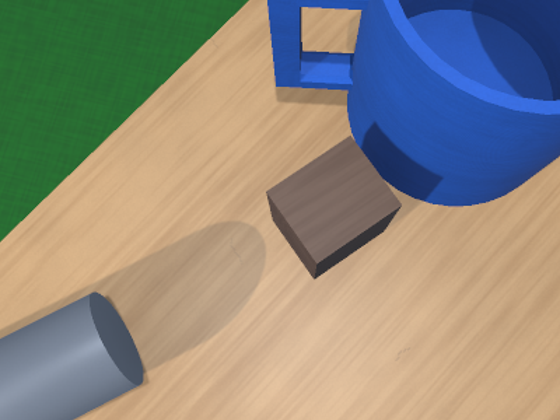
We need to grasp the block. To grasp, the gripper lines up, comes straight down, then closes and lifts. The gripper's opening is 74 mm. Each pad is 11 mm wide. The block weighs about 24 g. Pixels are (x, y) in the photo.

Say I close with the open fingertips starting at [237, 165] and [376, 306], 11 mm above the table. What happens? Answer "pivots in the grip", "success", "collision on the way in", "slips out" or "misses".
success
